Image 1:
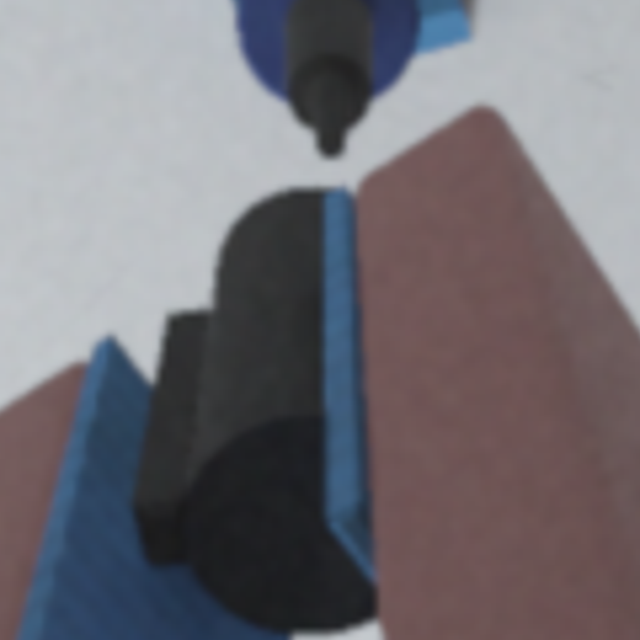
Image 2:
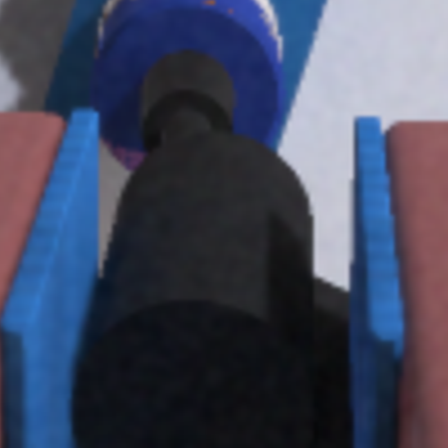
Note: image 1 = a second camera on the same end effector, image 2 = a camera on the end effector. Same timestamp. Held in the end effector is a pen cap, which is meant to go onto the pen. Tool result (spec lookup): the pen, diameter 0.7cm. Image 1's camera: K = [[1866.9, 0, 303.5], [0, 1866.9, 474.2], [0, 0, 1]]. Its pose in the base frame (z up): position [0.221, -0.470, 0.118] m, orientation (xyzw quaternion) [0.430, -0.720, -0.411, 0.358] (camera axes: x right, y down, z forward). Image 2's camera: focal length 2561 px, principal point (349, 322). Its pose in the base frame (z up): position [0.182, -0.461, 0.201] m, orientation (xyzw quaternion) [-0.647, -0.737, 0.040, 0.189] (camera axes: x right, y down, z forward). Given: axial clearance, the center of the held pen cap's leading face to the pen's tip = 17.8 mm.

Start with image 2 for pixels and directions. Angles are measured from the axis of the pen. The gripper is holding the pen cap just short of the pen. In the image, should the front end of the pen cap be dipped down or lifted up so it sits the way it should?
down
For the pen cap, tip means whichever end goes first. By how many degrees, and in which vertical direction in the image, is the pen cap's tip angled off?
4° up
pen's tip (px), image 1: (331, 146)
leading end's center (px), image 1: (311, 276)
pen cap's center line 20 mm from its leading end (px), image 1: (310, 423)
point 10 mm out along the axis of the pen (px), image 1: (332, 207)
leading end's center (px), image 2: (214, 225)
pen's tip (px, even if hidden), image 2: (186, 163)
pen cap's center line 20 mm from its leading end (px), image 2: (201, 338)
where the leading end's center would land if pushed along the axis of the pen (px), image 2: (212, 162)
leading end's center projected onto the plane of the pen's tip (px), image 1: (310, 160)
